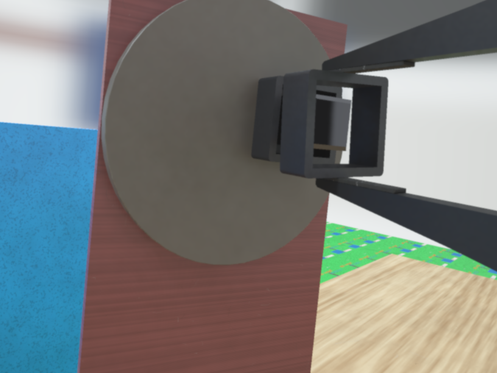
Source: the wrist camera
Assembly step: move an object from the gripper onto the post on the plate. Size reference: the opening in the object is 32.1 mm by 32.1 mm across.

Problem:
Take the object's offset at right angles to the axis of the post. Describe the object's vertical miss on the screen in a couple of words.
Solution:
Too far down

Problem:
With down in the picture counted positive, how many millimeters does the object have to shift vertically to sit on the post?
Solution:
-0.9 mm

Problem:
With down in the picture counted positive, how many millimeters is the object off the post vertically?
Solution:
0.9 mm

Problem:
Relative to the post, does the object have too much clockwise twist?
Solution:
No.

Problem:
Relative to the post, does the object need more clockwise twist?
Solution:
Yes.

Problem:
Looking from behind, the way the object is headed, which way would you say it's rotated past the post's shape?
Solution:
Counterclockwise.

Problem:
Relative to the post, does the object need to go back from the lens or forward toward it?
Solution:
Back from the lens, 12.4 mm.
